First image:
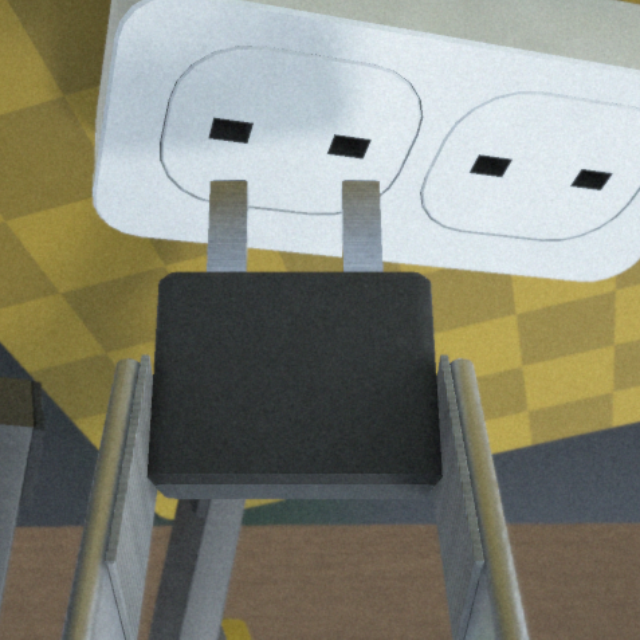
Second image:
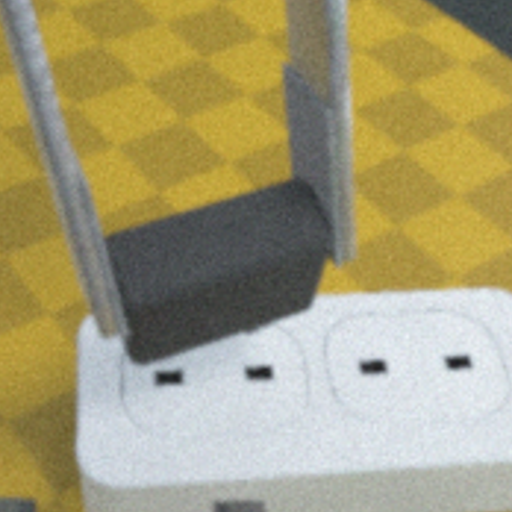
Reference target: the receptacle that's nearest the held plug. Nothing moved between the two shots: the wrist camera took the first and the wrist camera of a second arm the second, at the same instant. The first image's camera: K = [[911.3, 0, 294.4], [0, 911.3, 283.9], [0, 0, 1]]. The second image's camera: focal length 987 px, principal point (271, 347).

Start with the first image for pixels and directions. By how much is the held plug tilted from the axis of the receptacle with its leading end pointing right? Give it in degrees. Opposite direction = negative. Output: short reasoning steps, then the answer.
Leading end at (294, 184)
50 mm back along its center line: (294, 482)
If it were straight, that would be at (334, 442)
The difference has a component of 47.8 px left
At about 7.06 px/mm, that's 47.8 / 7.06 = 6.8 mm
Its tail end leans asin(6.8 / 50) = 8° that way, so its leading end points right
So: 8
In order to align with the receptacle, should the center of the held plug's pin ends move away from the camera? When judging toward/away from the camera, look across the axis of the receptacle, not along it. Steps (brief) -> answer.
The first image: leading end at (294, 184), receptacle at (291, 139)
The second image: leading end at (211, 339), receptacle at (214, 375)
Let g be the gap along the axis, d the offset away from the first image's camera, and s the offset to the right in the first image
s ≈ -0.6 mm
In the first image it looks 7.6 mm out along the axis: 0.66 g + 0.75 d = 7.6
In the second image it looks 8.4 mm out along the axis: 0.62 g - 0.69 d + 0.37 s = 8.4
Solving: g = 12.7 mm, d = -1.1 mm
So: yes
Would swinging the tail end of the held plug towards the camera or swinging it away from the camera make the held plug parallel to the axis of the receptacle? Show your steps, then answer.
If it were straight, the held plug would be seen about 44° from end-on
It's seen about 62° from end-on
Its tail end leans 62 - 44 = 18° away from the camera, so its leading end points towards the camera
So: towards
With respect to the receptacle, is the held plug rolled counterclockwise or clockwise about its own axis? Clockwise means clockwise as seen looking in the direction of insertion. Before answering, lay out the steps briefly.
Across its leading end, its midline runs from (211, 184) to (378, 184)
Matched to the receptacle, that would run from (212, 173) to (373, 194)
So it's rolled about 16° counterclockwise
So: counterclockwise
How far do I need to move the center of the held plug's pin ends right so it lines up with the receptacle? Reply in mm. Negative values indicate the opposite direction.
0.6
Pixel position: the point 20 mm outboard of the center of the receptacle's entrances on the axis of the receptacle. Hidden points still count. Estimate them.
(303, 219)
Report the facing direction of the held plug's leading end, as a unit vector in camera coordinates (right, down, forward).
[0.00, -0.93, 0.37]
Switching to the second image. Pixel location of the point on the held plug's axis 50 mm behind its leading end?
(218, 241)
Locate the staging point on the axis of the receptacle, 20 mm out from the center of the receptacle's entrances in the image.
(216, 321)
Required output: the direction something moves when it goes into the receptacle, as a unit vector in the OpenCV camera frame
[-0.07, 0.65, 0.76]
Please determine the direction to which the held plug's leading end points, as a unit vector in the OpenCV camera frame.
[-0.08, 0.36, 0.93]
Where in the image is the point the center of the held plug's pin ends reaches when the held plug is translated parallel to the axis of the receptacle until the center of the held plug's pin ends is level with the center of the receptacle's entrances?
(210, 373)
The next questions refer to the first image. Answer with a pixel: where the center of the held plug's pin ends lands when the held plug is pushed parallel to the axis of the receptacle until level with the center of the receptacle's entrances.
(287, 135)
